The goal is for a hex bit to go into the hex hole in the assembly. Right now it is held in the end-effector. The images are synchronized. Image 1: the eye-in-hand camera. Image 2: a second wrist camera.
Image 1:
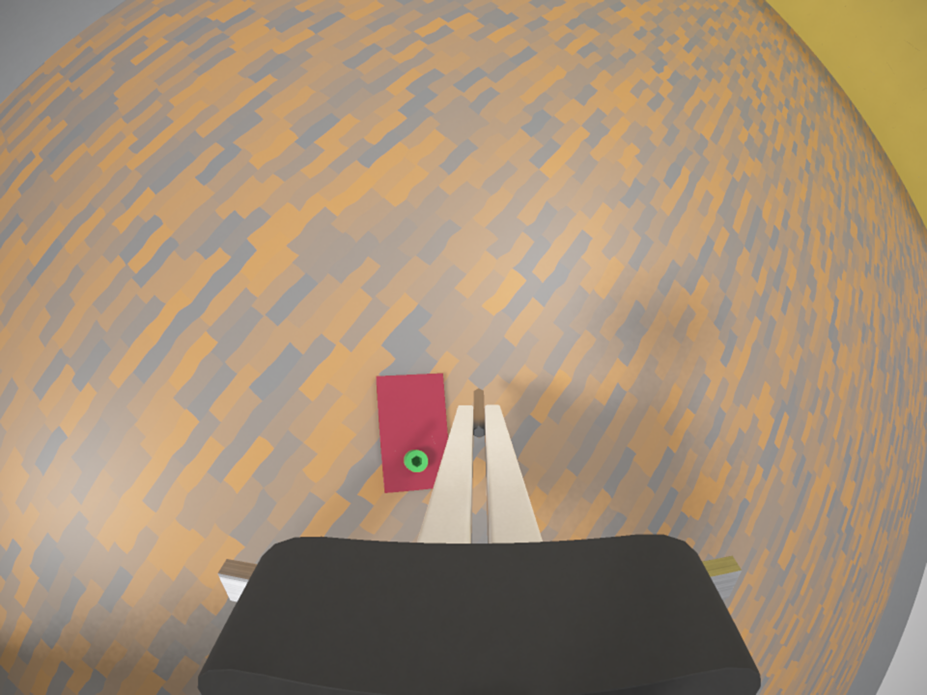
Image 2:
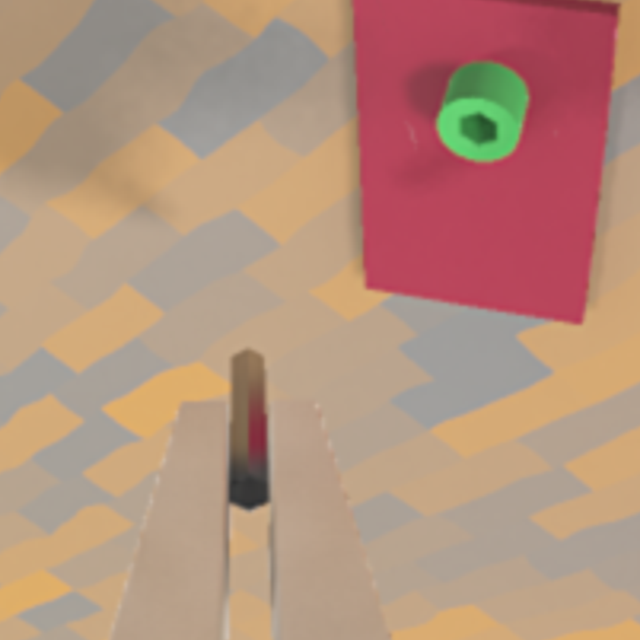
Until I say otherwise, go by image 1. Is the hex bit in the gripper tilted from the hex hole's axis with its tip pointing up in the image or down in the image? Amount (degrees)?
28° up
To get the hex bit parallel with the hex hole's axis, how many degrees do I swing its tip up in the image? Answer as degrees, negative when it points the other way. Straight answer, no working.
-28
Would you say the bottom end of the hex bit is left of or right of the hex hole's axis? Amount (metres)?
0.022 m right
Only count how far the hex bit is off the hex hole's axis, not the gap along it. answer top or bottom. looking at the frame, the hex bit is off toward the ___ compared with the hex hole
top
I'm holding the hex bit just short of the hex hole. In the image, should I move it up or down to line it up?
down
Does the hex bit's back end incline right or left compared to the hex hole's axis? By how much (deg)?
15° left
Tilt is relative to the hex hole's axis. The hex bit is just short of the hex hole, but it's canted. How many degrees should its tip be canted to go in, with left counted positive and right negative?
+15°
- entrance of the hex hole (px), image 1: [417, 461]
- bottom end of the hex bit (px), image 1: [478, 393]
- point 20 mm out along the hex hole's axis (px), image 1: [425, 465]
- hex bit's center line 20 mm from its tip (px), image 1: [479, 414]
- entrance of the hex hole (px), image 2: [477, 129]
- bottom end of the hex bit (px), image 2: [247, 364]
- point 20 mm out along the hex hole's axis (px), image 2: [442, 251]
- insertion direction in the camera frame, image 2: [0.32, -0.69, 0.65]
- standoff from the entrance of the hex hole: 0.019 m
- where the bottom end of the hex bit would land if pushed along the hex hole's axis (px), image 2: [290, 256]
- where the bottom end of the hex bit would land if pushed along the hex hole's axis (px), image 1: [465, 396]
